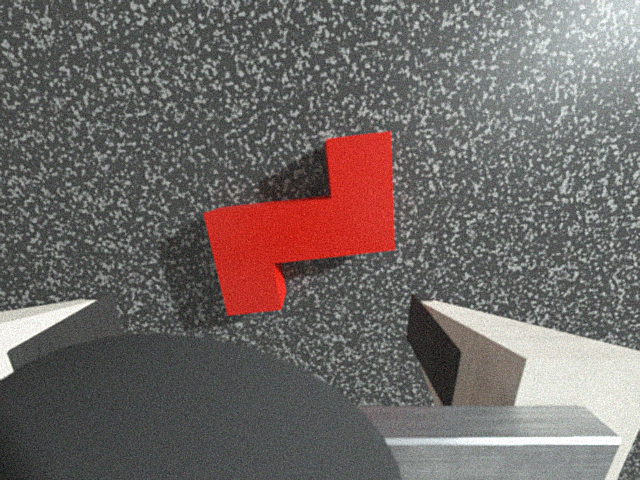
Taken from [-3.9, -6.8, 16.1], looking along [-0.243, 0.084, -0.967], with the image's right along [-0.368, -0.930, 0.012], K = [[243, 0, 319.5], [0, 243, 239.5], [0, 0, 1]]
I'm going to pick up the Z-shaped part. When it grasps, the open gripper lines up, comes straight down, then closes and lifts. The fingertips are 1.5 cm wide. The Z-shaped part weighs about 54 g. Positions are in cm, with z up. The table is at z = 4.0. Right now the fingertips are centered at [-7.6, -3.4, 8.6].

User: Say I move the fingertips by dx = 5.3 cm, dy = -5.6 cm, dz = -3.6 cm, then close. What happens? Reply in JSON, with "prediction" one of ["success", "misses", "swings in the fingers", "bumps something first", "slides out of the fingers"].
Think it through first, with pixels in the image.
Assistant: Open fingertips: [229, 118] and [468, 121]
Their height above the table: 1.0 cm
Way in: clear.
The fingers overlap it by 0.8 cm from their tips.
Width at the pads: 2.4 cm
Once gripped, the pads press on it about 10° from head-on.
Weight: about 54 g
Center of mass: [302, 227], 4.9 cm horizontally from the middle of where it's gripped
The pads can hold that.
Answer: {"prediction": "success"}

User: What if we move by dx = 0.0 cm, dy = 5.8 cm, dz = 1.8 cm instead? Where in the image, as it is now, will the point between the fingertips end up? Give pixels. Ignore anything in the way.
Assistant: [74, 414]

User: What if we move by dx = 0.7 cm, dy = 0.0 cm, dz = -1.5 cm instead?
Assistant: [264, 280]

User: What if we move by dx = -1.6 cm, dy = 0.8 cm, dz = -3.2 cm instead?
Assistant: [277, 311]
